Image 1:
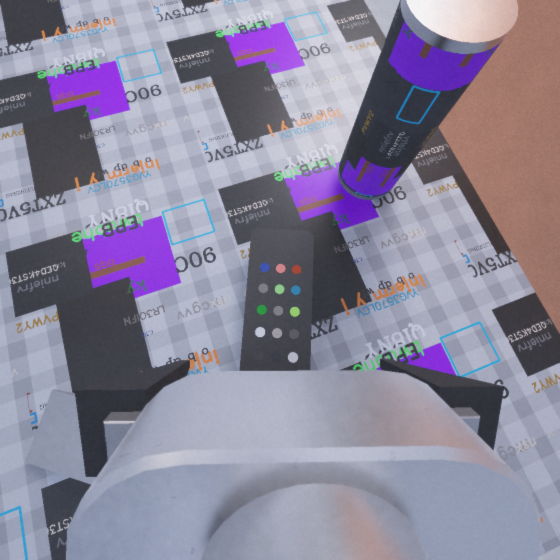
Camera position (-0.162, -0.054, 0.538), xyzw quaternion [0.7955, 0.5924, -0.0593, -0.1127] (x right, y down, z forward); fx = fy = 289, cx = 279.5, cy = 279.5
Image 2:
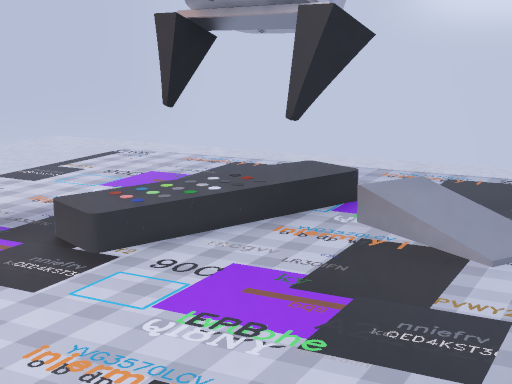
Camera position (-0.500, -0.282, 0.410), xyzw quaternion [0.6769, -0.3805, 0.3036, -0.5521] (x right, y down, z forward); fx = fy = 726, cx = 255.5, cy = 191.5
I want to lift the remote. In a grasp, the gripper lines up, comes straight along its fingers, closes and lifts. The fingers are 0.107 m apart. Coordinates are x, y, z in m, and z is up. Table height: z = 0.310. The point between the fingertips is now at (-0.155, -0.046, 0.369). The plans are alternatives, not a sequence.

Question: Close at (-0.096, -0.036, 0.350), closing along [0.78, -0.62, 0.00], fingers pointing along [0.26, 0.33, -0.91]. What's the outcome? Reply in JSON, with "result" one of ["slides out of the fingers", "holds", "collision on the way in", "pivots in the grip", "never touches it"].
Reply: {"result": "never touches it"}

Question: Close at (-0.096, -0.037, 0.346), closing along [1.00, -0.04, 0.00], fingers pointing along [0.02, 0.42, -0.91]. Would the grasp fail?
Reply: Yes

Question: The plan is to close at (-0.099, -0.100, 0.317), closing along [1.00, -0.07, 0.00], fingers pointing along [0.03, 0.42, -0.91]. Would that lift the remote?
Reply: No.

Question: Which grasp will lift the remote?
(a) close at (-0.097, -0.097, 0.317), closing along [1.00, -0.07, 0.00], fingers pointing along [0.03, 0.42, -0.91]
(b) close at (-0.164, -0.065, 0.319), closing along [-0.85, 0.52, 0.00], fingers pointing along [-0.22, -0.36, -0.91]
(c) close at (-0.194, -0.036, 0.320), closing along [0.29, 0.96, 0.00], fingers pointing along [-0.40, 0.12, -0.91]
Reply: (c)

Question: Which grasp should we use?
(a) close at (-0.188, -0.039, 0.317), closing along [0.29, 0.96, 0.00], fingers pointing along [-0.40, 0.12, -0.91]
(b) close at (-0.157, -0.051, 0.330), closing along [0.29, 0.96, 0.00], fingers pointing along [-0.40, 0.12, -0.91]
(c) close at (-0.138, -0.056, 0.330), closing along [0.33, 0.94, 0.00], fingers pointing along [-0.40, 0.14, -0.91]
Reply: (a)

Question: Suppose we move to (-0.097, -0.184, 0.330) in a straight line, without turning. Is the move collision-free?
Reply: Yes.

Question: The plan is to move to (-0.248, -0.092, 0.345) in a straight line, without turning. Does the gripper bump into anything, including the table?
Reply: No

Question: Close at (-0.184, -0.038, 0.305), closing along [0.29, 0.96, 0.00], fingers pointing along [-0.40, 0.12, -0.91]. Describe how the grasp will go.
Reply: A finger hits the table on the way in.

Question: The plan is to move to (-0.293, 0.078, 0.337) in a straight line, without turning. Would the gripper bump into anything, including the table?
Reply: Yes.

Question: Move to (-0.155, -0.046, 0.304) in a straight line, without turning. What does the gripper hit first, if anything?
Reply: The table
